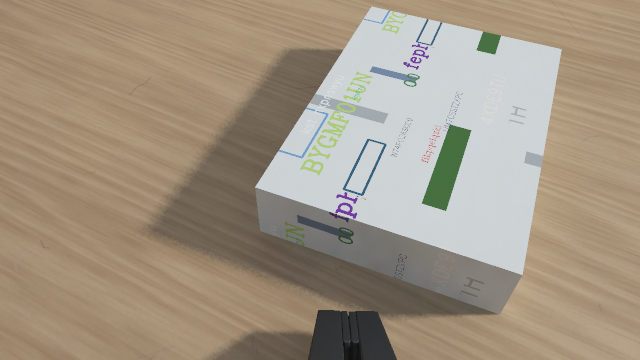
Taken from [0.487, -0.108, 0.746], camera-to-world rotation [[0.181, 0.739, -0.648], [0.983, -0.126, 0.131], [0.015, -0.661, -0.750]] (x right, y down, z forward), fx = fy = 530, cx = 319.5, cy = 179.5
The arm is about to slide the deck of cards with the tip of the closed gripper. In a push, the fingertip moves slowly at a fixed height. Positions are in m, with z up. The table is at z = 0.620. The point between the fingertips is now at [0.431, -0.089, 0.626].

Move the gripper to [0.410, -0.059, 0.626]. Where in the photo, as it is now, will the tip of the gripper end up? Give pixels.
[436, 238]

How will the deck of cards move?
It slides, and turns counterclockwise by about 10° (seen from above).
